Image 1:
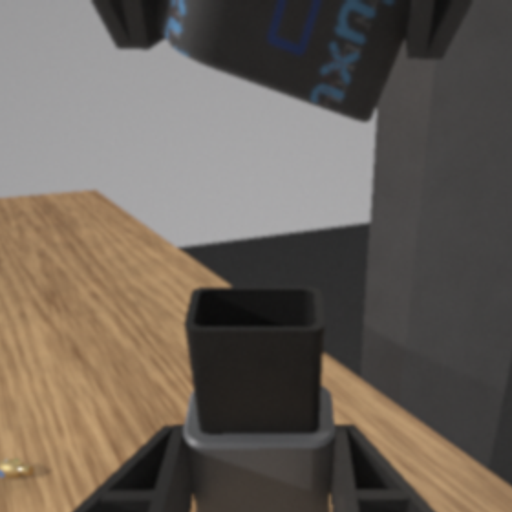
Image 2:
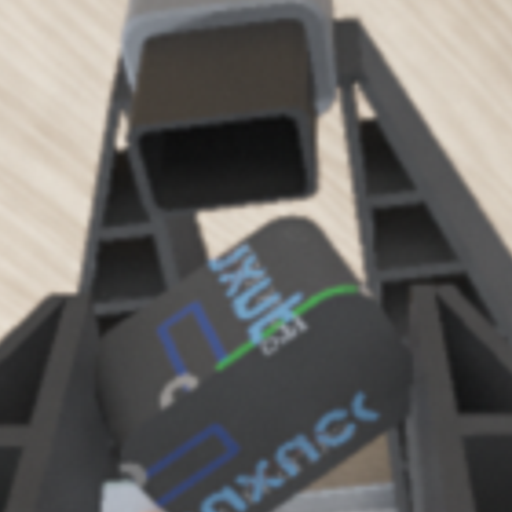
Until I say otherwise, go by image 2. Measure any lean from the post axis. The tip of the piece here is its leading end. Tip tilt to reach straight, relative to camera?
8° toward the camera.

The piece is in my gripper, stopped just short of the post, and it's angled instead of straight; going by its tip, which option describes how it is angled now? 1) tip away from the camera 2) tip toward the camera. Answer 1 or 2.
1

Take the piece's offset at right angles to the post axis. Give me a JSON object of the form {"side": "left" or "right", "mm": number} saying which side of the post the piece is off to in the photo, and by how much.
{"side": "right", "mm": 2}

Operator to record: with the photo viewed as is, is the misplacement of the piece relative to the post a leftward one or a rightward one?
Rightward

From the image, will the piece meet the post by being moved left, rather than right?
Yes

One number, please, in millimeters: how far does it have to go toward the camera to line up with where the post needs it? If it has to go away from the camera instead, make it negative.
-2 mm

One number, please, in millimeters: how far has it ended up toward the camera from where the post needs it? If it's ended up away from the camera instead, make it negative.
+2 mm

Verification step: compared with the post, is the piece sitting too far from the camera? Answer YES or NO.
NO

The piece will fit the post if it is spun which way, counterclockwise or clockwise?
clockwise

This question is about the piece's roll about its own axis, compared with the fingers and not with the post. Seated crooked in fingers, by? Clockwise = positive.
-28°

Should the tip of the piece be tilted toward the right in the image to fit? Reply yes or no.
yes
